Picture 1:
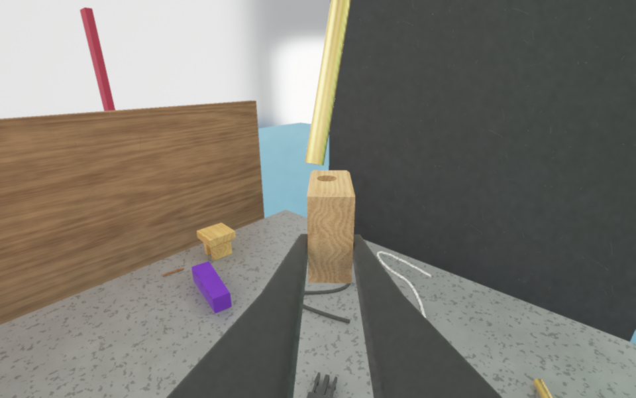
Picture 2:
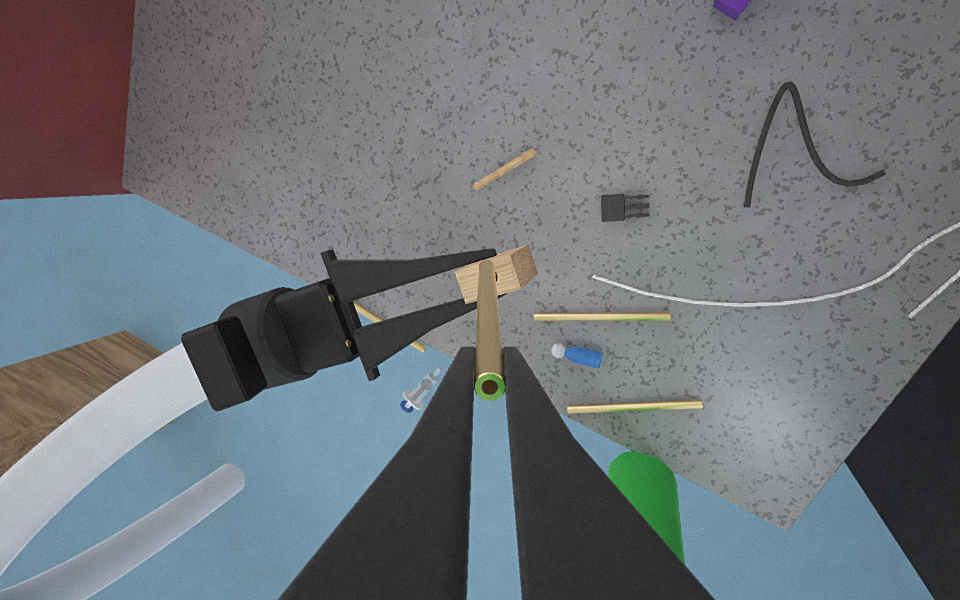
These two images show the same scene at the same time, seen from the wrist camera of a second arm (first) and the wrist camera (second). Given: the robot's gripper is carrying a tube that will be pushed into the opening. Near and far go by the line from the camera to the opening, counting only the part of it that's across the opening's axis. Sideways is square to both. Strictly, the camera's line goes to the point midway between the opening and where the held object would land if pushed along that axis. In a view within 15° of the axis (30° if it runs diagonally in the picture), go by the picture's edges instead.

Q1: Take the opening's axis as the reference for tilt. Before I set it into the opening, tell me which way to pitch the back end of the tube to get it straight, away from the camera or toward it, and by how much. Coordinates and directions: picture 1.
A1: Toward the camera by 17°
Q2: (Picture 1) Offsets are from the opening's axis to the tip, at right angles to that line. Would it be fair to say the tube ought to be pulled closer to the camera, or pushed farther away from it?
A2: pulled
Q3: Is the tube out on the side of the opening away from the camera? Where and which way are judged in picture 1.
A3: Yes
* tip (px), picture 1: (314, 163)
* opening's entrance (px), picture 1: (326, 178)
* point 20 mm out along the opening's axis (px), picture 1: (327, 137)
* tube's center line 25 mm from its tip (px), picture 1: (322, 112)
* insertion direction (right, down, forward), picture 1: [0.00, 0.93, 0.36]
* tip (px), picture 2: (486, 267)
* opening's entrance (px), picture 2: (489, 276)
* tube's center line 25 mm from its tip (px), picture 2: (486, 279)
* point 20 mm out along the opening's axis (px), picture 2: (478, 284)
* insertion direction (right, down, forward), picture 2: [0.33, -0.25, 0.91]
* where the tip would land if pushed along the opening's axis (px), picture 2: (490, 265)
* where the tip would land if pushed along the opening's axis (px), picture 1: (314, 176)
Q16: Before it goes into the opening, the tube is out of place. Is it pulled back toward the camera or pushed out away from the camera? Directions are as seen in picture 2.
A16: Pulled back
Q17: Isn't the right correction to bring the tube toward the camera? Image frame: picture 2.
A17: No
